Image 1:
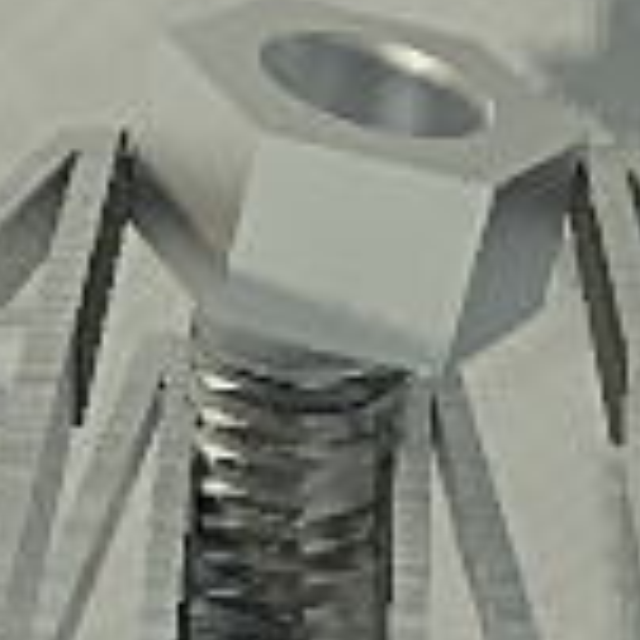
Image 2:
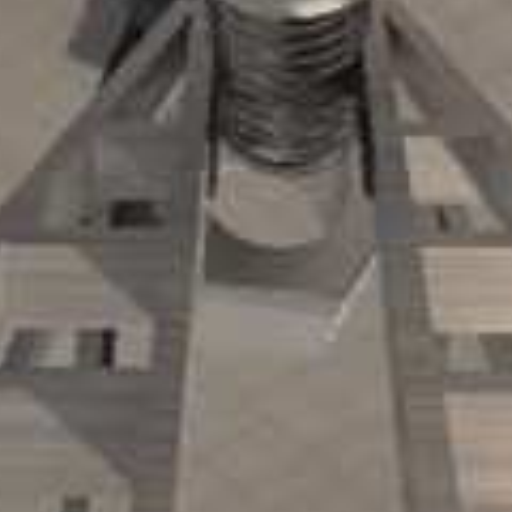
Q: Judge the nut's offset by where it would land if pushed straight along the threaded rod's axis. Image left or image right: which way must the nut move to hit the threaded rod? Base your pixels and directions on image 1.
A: Image left
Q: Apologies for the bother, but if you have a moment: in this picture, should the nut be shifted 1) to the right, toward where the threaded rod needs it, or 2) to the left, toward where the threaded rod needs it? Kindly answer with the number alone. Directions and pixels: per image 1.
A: 2
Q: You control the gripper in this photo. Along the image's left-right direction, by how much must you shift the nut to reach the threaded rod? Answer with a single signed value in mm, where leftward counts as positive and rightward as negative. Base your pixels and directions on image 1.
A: +1.6 mm
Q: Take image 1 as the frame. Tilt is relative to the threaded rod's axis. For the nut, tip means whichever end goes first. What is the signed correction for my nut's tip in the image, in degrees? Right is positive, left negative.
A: 10.3°
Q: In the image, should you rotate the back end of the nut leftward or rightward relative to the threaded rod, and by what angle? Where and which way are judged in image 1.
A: Leftward, 10.3°
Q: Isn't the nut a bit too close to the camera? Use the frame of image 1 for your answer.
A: Yes
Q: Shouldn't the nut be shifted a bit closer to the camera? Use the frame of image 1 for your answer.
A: No
